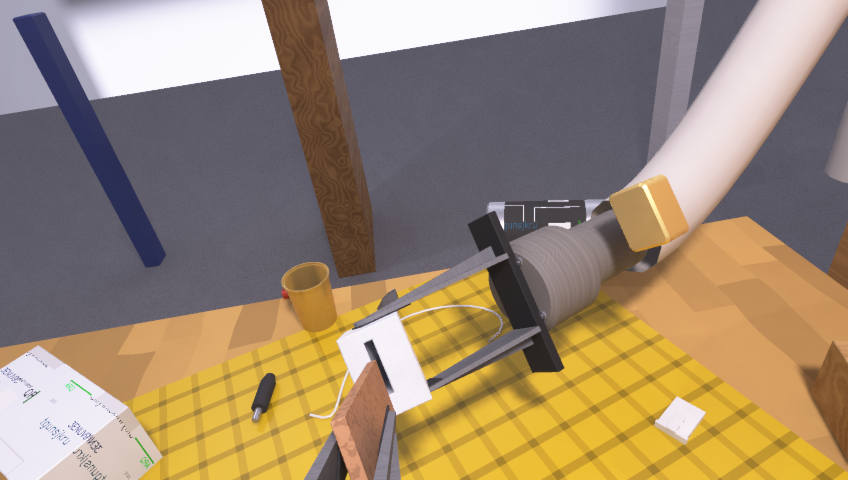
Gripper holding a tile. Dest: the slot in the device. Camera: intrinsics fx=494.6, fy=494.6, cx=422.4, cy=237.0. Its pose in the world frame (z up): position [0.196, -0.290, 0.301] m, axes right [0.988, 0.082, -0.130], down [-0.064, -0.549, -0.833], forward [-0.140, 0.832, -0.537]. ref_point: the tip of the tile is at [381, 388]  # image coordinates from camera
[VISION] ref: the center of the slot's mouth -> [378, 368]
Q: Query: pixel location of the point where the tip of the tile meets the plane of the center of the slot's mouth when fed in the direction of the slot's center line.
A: [382, 384]

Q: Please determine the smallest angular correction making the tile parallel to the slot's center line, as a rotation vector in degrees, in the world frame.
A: [1, 1, 2]

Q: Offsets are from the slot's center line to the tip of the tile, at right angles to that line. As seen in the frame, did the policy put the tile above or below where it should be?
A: Below

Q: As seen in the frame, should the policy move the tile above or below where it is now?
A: Above

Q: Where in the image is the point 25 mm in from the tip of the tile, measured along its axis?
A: [377, 402]

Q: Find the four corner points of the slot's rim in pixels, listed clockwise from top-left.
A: [363, 343], [372, 339], [394, 392], [385, 396]

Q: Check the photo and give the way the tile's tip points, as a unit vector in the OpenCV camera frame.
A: [-0.02, 0.10, 0.99]

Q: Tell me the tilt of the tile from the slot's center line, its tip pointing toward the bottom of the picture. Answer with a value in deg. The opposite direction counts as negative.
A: 0.5

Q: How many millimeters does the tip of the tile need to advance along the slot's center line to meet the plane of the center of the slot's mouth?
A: Hard to tell when looking along the axis: probably 2 to 26 mm. A side view would settle it.

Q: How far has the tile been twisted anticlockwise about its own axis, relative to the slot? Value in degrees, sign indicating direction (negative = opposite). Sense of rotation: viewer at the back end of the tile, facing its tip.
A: -1.9

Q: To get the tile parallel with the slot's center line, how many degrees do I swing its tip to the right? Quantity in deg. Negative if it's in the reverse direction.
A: -2.2

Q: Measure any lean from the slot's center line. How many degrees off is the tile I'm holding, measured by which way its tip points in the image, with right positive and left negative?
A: 2.2°

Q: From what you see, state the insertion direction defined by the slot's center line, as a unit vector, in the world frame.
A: [-0.20, 0.77, -0.60]

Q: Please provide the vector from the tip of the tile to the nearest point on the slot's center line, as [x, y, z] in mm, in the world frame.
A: [-1.3, 4.3, 5.9]

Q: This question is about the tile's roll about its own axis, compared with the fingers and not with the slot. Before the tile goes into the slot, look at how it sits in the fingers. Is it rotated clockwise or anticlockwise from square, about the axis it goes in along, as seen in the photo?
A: It's rotated anticlockwise from square.

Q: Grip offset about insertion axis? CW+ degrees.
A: -23.1°
